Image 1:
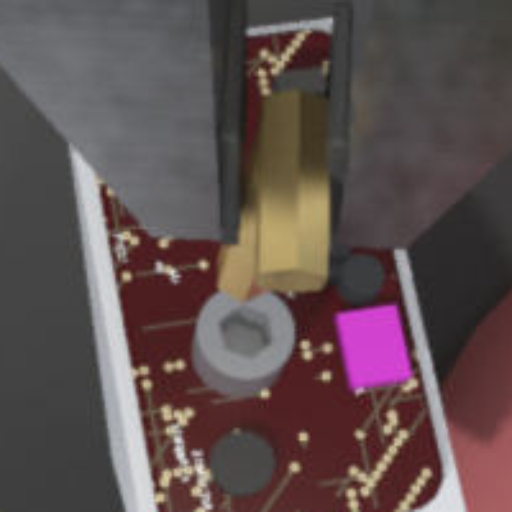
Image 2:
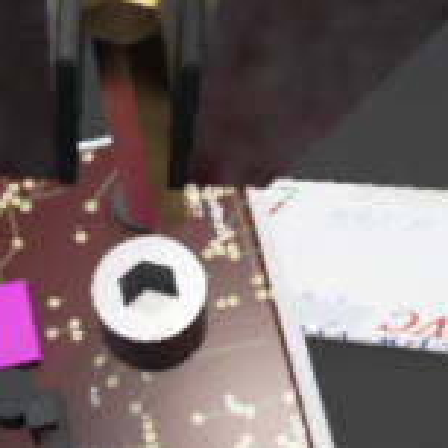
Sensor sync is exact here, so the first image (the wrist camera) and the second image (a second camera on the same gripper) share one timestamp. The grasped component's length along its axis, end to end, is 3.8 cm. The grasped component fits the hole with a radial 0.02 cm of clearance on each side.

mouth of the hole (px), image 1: [246, 331]
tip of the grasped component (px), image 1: [243, 275]
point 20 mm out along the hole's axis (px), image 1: [265, 276]
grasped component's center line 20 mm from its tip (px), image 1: [269, 206]
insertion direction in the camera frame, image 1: [-0.11, 0.25, 0.96]
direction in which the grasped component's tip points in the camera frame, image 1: [-0.12, 0.25, 0.96]
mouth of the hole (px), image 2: [148, 287]
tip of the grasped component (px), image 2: [158, 206]
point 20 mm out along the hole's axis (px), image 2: [133, 193]
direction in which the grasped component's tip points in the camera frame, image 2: [0.11, 0.39, 0.91]
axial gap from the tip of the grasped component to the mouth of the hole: 1.85 cm
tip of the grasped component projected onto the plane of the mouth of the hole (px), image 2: [170, 291]
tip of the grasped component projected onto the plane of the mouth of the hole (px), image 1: [227, 326]

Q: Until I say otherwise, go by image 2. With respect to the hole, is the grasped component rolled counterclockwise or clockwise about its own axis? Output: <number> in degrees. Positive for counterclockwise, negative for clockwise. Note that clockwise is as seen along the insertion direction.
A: -12.5

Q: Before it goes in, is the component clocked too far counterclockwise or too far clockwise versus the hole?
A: clockwise

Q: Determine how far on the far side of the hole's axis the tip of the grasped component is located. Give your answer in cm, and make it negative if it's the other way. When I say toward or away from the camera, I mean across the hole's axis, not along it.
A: -0.08

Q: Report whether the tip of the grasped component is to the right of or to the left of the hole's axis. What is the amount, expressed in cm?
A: 0.21 cm right

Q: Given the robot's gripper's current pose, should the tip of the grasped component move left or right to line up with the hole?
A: left
